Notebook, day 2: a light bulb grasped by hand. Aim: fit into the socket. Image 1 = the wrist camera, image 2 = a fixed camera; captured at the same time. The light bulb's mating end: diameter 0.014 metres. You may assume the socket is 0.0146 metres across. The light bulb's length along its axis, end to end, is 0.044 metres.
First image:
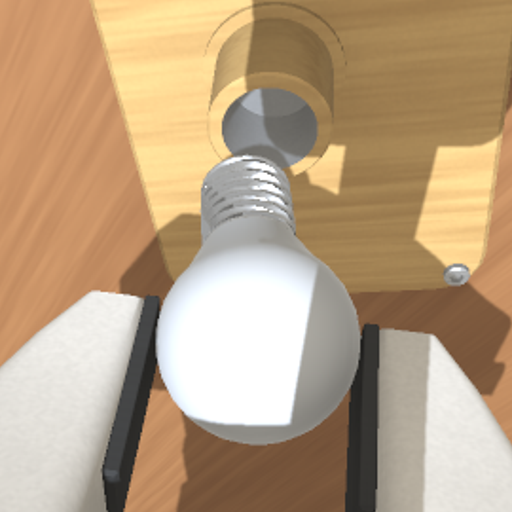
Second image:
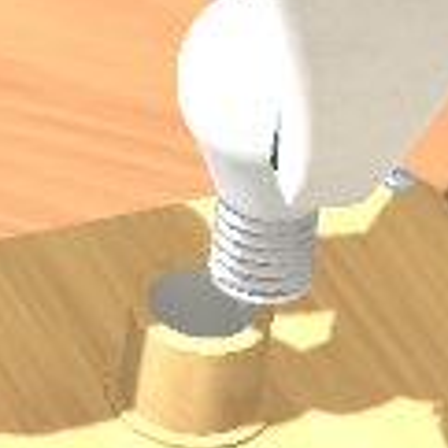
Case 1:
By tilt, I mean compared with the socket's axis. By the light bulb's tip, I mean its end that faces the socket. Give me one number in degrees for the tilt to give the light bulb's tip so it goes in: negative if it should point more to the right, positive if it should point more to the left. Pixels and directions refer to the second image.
+2°

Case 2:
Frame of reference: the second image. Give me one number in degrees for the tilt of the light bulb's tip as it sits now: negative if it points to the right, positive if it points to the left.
-2°

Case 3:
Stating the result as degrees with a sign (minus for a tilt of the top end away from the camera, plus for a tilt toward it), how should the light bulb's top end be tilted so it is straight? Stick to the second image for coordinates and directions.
+7°

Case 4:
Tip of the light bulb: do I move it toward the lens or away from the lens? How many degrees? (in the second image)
Away from the lens, 7°

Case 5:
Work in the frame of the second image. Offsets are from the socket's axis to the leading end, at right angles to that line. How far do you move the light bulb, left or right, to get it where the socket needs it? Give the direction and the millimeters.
7 mm left

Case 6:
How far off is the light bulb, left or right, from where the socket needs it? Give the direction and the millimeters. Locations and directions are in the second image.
7 mm right
